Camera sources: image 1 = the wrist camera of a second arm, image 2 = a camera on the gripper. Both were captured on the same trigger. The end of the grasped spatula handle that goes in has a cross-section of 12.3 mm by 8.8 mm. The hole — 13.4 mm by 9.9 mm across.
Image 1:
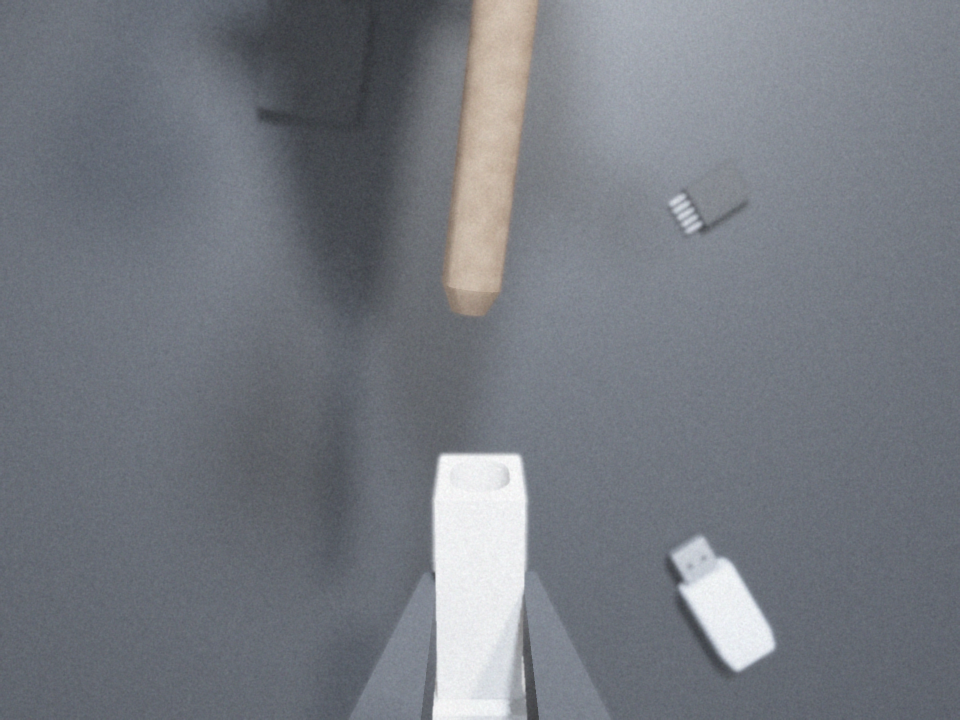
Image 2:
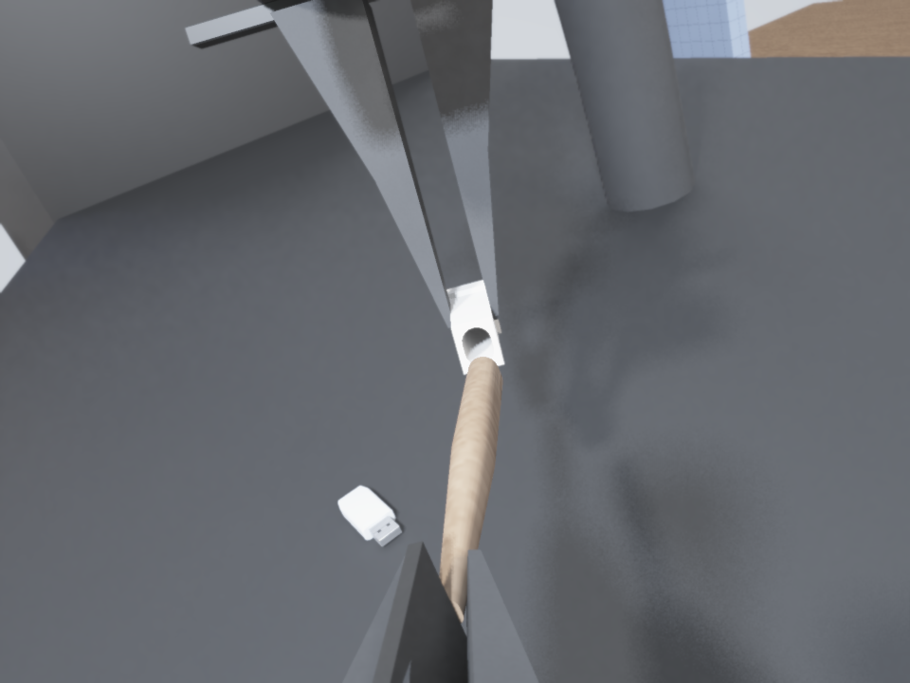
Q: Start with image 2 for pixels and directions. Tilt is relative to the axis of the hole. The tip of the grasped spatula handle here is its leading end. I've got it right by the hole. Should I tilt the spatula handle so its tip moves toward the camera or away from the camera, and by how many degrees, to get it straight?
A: Tip away from the camera, 2°

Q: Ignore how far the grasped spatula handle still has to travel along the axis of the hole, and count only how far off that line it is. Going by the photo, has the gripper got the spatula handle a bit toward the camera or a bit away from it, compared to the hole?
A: A bit toward the camera, 1.7 mm.

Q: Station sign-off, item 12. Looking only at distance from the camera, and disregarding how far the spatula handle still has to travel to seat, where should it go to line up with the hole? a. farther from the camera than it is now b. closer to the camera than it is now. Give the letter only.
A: a

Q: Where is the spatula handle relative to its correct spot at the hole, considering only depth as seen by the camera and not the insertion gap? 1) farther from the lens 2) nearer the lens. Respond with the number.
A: 2

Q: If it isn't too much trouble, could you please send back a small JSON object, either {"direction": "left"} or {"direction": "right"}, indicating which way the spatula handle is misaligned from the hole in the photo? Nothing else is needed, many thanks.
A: {"direction": "right"}

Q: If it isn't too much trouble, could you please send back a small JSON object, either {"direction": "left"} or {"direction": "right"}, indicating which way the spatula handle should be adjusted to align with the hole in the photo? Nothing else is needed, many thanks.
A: {"direction": "left"}

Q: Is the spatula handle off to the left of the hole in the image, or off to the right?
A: It's off to the right.

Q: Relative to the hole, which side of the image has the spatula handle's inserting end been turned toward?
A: Right

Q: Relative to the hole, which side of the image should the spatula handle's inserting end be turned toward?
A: Left

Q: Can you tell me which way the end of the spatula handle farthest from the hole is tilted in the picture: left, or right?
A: Left

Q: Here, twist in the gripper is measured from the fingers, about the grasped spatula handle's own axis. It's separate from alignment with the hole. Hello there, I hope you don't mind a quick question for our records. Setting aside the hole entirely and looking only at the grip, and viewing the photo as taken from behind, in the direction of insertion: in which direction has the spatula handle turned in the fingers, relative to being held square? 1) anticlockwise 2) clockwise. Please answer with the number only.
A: 1

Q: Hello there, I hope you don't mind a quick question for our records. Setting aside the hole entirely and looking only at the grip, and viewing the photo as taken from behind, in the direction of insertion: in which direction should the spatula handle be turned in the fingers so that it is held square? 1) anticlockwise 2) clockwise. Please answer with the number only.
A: 2

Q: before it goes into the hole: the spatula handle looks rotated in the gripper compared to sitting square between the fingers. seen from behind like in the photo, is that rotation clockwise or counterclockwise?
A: counterclockwise

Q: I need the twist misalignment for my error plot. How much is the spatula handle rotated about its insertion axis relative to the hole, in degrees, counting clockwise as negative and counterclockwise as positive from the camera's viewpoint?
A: 6°

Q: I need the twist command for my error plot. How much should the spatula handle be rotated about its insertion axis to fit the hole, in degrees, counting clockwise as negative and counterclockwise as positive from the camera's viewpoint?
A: -6°
